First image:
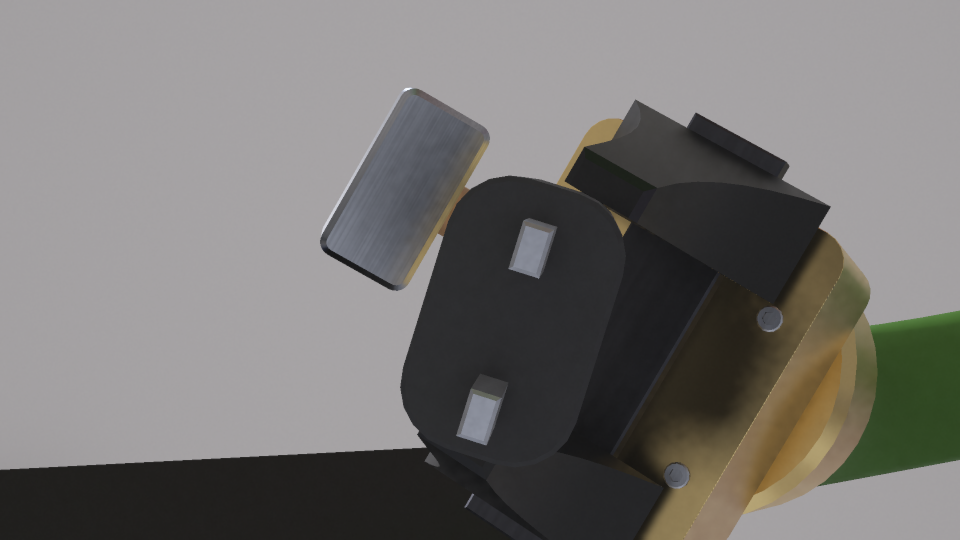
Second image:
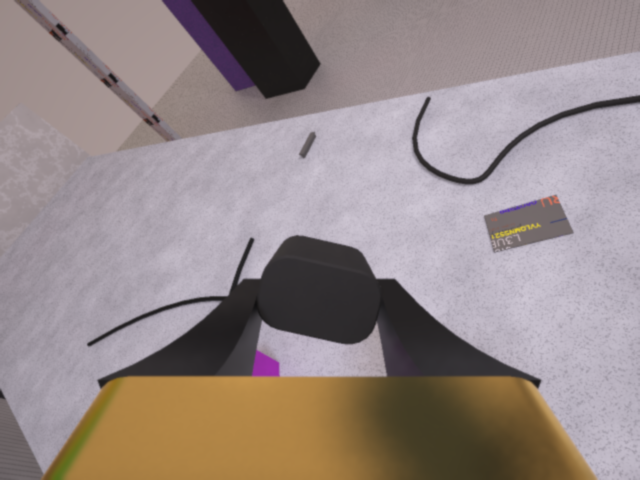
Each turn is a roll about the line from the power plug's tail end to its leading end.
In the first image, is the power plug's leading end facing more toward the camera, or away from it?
Toward

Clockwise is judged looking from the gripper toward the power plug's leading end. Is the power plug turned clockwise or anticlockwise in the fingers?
Clockwise
